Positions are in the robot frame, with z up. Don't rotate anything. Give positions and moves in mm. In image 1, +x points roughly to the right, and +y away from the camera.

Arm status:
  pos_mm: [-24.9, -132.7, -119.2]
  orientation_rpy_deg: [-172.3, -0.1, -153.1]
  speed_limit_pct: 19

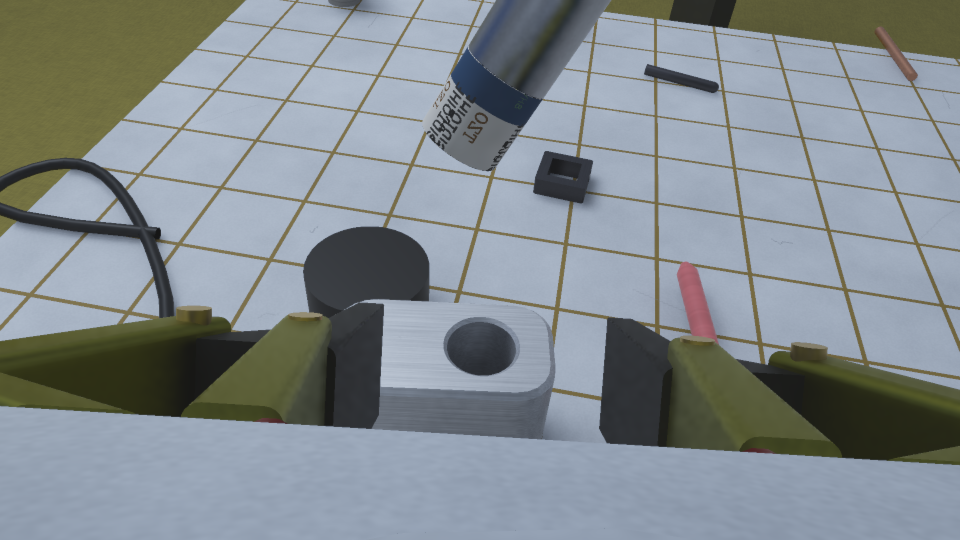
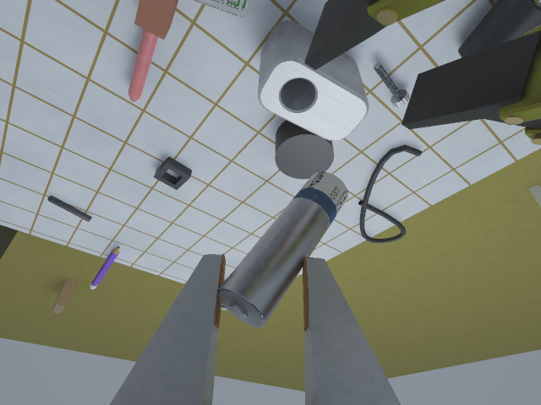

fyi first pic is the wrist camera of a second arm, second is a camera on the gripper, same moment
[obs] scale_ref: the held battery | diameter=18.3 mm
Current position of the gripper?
[-24.9, -132.7, -119.2]
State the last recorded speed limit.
19%
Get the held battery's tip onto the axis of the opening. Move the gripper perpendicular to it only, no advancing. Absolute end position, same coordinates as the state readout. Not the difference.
[-15.6, -127.8, -119.2]
